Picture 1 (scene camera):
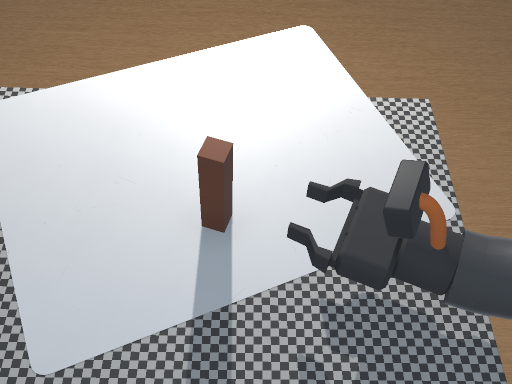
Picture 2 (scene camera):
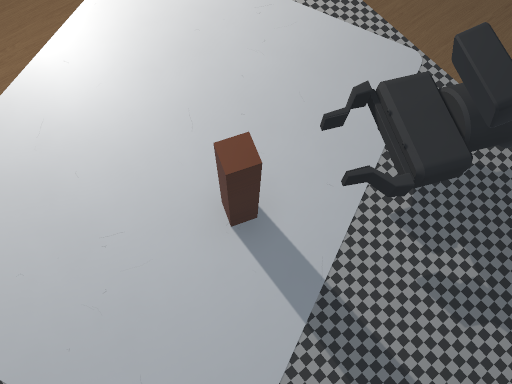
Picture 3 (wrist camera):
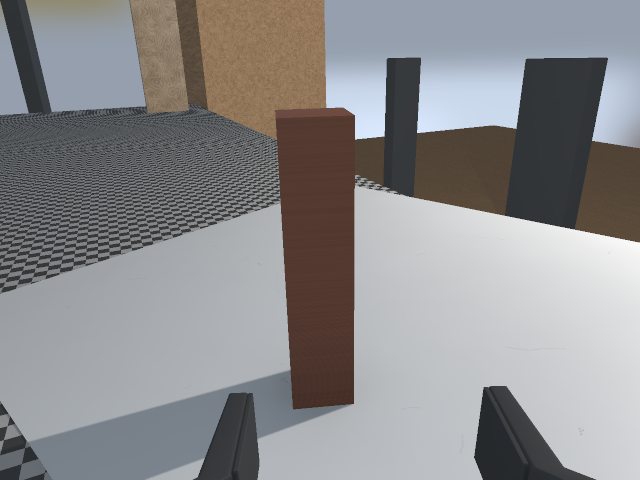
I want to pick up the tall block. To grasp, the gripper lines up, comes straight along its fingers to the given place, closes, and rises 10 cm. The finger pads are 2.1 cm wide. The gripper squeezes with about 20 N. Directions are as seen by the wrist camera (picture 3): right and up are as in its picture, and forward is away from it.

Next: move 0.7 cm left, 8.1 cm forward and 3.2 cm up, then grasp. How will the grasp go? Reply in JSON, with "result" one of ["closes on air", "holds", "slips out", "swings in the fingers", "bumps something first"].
{"result": "holds"}

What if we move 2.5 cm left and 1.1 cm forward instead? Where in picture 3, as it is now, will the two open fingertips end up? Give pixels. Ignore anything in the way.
[168, 410] and [368, 405]

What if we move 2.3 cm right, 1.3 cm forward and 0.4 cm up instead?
[352, 392] and [550, 387]

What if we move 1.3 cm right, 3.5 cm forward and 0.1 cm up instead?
[313, 379] and [480, 374]

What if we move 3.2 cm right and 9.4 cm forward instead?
[359, 340] and [477, 337]

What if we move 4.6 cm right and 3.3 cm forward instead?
[421, 384] and [591, 379]
